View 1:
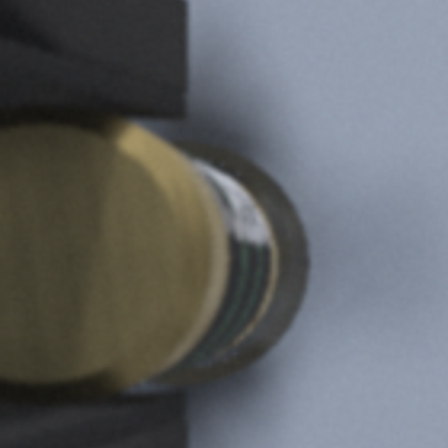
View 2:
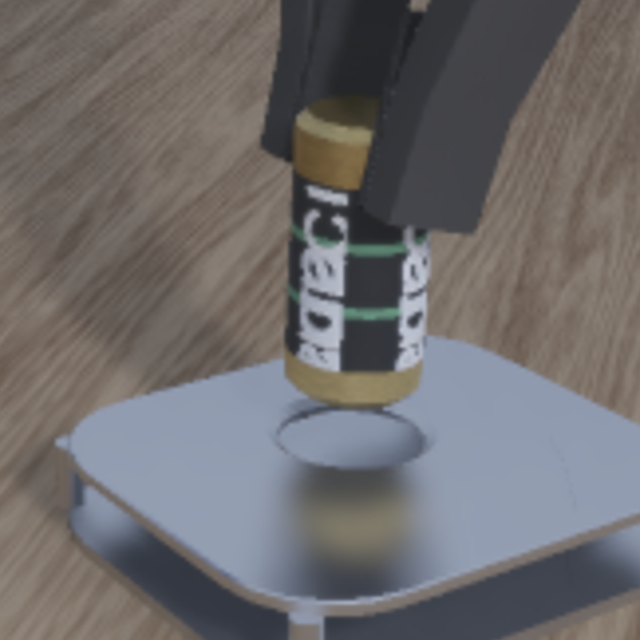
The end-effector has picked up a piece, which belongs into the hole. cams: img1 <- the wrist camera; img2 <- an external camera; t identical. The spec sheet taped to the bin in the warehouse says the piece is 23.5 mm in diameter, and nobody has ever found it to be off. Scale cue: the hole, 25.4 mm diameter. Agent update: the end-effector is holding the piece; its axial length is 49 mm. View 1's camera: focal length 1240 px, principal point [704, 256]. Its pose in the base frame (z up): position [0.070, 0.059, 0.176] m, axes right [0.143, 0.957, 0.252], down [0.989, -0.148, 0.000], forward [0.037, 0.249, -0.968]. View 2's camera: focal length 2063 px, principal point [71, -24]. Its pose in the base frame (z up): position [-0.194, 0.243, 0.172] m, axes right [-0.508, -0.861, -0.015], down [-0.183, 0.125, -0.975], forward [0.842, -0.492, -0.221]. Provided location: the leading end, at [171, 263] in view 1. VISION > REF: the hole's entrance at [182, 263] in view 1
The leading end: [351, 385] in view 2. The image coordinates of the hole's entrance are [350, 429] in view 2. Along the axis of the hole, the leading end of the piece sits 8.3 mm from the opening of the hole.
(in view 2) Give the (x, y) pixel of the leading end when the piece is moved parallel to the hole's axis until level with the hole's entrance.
[350, 430]
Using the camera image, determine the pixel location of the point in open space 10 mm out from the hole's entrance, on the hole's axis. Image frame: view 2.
[351, 376]
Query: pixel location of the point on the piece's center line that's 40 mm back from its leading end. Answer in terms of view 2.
[363, 163]
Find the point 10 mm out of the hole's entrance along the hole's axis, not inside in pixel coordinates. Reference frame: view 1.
[168, 263]
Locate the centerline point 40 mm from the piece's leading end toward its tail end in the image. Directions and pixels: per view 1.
[76, 256]
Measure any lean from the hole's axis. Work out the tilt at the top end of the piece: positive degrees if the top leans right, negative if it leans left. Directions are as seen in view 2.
+2°
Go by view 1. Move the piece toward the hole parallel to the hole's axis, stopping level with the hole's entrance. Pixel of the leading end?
[182, 262]
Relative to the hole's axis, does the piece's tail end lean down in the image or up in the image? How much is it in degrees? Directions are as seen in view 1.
up, 1°
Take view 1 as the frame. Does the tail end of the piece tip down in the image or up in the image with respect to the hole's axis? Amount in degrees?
up, 1°
